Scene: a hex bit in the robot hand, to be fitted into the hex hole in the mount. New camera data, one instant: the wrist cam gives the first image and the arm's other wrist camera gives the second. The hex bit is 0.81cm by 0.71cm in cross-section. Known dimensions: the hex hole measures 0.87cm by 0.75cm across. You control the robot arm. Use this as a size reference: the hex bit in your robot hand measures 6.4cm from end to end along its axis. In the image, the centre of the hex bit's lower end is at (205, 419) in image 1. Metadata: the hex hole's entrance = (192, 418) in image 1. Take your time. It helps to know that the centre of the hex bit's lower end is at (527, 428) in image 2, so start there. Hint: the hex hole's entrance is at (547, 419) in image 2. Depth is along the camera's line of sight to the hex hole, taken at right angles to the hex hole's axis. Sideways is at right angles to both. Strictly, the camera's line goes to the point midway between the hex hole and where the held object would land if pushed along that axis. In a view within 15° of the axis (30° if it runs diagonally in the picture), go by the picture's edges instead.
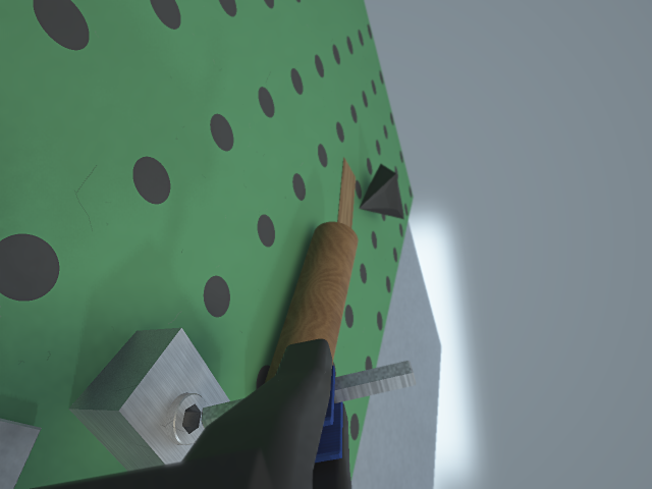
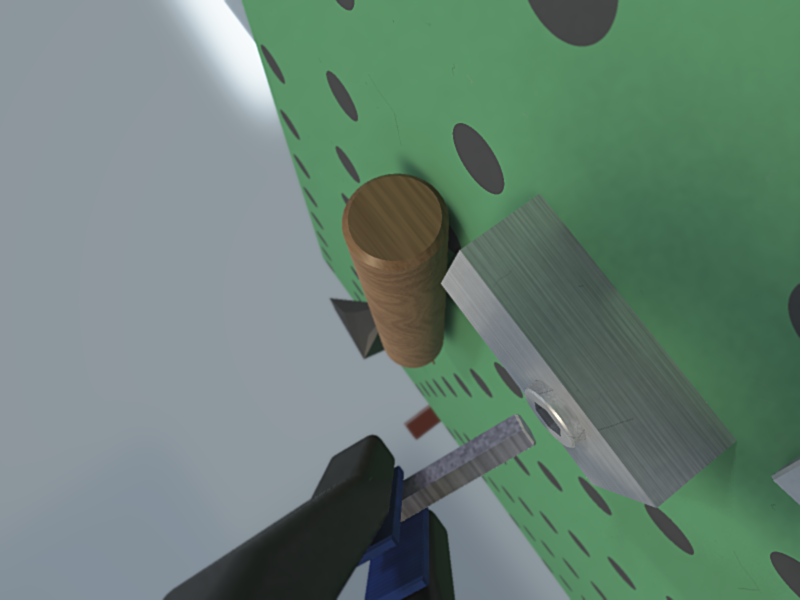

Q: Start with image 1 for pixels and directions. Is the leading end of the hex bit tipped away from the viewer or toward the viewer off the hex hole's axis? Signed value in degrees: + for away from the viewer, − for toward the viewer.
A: -14
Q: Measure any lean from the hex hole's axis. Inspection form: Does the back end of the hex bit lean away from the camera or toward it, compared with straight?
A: The back end leans 14° away from the camera.
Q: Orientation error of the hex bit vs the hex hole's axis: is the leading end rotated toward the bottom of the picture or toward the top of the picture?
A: down
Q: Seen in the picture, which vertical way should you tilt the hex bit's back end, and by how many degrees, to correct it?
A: Down, 14°
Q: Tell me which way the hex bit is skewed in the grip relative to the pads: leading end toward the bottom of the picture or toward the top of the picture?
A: down
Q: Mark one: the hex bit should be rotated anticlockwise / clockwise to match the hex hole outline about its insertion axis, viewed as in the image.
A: anticlockwise
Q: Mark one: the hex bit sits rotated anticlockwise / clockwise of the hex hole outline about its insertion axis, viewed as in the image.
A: clockwise
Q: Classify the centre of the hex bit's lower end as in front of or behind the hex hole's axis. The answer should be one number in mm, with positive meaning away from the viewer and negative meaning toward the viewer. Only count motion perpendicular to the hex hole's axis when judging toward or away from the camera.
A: +1.1
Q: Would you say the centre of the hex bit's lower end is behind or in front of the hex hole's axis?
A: behind
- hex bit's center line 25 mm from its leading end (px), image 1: (284, 401)
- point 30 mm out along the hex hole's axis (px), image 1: (276, 422)
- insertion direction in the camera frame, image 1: [-0.91, 0.13, 0.39]
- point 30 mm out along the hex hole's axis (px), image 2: (430, 511)
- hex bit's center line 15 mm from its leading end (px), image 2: (465, 464)
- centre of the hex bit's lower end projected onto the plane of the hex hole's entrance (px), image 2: (543, 415)
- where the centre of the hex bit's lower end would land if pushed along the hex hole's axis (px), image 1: (194, 419)
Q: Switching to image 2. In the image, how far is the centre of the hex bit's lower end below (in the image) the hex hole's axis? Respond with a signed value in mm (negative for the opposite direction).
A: -1.0
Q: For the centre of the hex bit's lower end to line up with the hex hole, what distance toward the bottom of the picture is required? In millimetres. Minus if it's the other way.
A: +1.0
